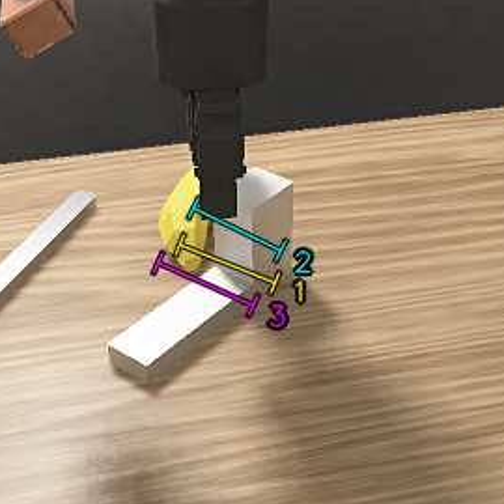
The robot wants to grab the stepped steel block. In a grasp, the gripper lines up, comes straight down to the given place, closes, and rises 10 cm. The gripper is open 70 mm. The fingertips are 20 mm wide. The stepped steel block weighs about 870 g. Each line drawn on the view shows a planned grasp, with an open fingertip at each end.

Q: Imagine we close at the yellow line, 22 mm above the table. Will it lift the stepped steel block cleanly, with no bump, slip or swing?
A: Yes
